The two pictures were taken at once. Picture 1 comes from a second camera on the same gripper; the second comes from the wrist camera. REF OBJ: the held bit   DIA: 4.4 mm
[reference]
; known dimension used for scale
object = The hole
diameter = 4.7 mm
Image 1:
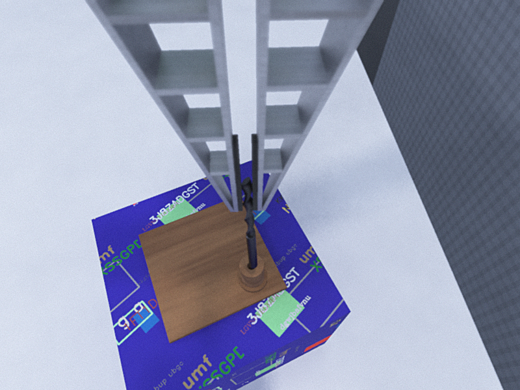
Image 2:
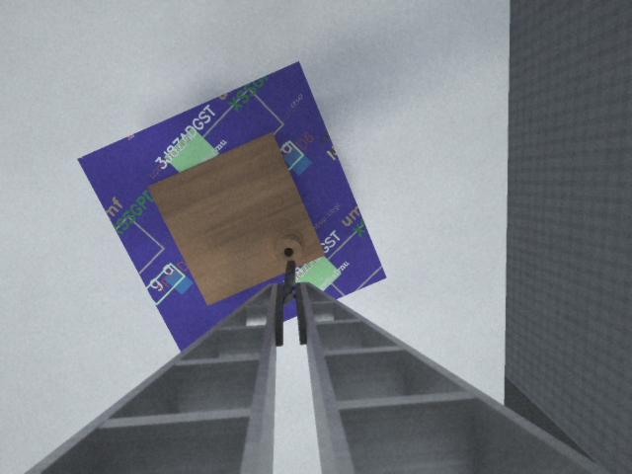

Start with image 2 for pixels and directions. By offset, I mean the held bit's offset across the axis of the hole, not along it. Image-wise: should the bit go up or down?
Up
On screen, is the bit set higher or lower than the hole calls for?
lower
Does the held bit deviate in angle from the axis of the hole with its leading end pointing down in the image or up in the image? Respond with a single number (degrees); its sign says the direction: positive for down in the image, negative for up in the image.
4.4
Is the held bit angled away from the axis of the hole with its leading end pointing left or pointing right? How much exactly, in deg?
0.0°
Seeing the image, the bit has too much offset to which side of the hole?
The right
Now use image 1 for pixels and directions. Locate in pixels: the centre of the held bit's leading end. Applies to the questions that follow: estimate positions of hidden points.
(253,264)
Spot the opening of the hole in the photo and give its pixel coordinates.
(251,265)
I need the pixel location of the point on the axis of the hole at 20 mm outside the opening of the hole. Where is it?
(249,250)
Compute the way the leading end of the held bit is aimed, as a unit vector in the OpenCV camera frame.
[0.02, 0.61, 0.79]
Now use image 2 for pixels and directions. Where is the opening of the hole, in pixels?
(288,252)
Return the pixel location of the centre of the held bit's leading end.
(291,264)
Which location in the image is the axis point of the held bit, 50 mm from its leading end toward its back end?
(289,286)
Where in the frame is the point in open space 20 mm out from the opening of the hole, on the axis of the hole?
(287,260)
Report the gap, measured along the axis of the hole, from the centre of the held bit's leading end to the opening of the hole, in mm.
10.5 mm
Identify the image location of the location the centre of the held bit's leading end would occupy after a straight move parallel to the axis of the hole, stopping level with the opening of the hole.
(291,259)
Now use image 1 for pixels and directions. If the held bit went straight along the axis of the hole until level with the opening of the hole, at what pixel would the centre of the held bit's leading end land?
(254,272)
